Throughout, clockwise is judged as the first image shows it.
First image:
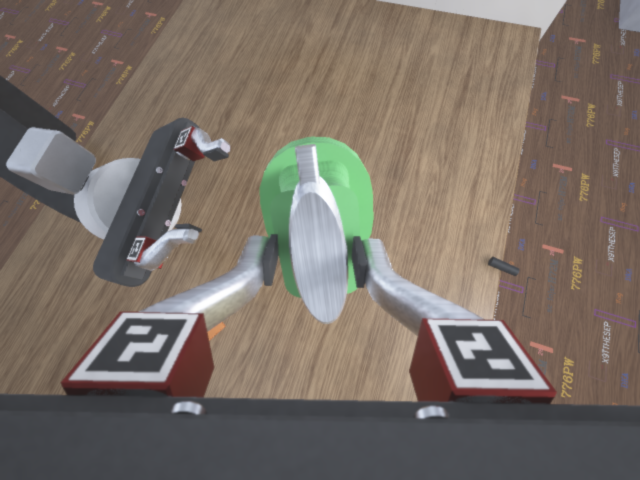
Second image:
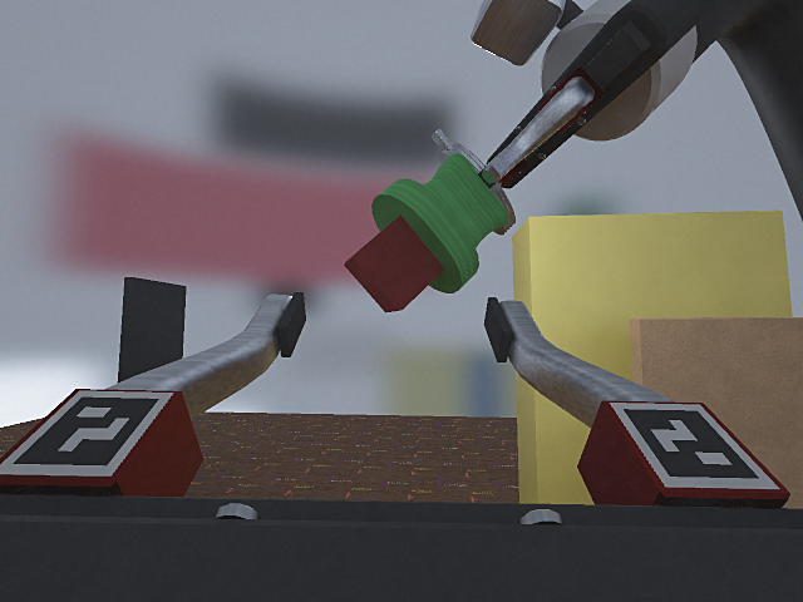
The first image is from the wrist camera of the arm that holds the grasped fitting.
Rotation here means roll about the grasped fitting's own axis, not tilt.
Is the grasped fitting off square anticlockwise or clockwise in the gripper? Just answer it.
Anticlockwise

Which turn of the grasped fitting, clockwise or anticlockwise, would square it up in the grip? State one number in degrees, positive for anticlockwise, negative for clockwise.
-8
